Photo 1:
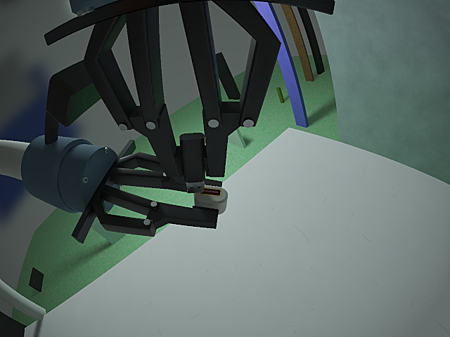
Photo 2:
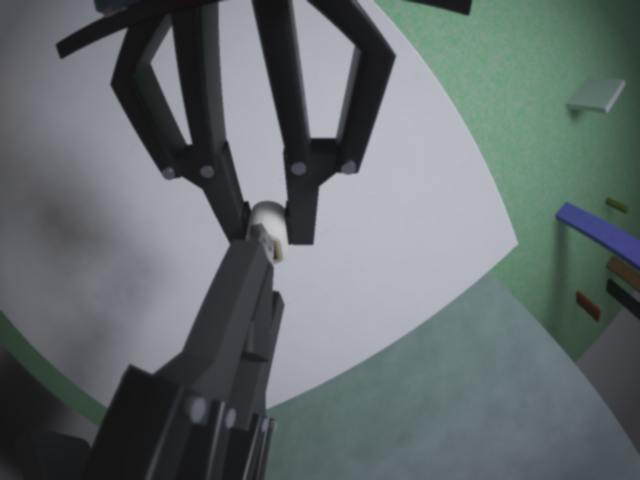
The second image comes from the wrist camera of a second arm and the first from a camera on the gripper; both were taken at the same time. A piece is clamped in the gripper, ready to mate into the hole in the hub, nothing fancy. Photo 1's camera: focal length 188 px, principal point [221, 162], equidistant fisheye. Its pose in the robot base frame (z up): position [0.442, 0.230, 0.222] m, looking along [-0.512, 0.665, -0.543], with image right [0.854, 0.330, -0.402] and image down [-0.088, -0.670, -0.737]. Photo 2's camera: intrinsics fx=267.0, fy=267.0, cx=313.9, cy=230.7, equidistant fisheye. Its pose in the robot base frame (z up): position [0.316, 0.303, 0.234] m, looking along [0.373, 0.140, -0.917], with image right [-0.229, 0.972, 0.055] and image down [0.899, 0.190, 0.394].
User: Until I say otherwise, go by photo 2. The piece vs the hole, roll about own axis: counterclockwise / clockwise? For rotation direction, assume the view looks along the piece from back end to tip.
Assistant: Counterclockwise
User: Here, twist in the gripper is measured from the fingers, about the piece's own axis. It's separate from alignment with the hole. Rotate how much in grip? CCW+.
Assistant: -11°
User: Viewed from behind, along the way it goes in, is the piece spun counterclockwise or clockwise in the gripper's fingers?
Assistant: counterclockwise
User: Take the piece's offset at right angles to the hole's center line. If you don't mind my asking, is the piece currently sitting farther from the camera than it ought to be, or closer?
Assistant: closer
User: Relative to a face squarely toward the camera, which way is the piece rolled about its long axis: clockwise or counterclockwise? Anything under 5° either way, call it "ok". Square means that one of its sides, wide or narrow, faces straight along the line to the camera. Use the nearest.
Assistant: Counterclockwise
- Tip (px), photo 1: [195, 190]
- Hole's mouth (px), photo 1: [211, 191]
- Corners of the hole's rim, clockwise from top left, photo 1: [203, 187], [220, 190], [219, 195], [201, 193]
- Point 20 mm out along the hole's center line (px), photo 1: [211, 172]
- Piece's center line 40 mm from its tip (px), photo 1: [192, 144]
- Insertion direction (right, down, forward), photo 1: [-0.06, 0.73, 0.68]
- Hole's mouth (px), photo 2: [269, 250]
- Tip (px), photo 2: [263, 233]
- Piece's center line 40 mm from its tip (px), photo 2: [253, 339]
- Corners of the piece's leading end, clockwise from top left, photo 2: [250, 224], [261, 222], [274, 242], [264, 244]
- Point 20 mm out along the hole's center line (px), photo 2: [264, 295]
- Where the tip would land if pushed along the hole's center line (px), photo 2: [263, 233]
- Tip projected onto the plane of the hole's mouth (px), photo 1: [195, 190]
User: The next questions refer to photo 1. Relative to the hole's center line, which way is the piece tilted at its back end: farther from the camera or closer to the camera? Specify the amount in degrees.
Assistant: Farther, 2°
